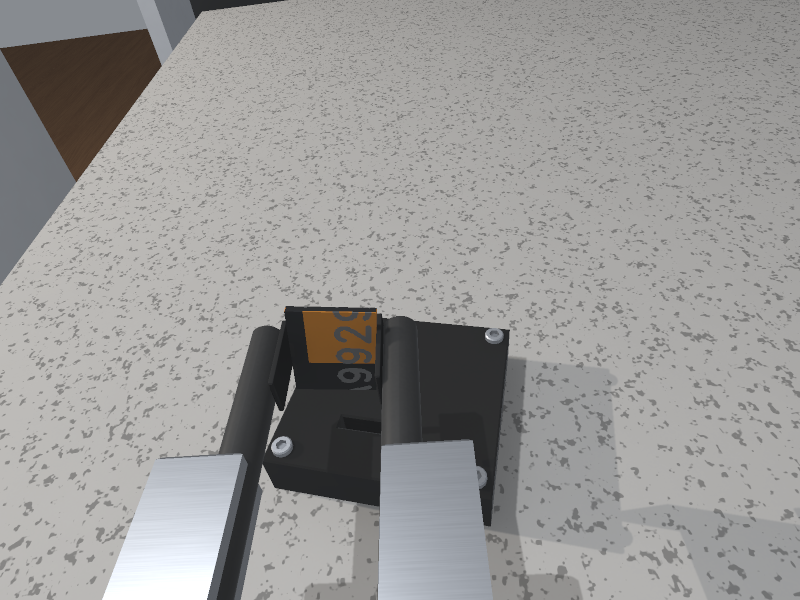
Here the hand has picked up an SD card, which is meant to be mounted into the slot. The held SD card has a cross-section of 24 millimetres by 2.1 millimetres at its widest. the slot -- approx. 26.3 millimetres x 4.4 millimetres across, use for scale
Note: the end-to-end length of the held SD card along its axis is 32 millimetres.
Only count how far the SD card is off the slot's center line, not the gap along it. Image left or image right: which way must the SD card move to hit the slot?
Image right
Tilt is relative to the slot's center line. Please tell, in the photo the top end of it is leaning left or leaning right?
right
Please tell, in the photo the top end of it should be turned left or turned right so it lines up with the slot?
left
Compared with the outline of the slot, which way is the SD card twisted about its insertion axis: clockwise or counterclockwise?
It's twisted counterclockwise.
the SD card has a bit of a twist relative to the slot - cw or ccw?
ccw
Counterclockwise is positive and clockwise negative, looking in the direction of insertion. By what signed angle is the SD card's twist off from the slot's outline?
+13°
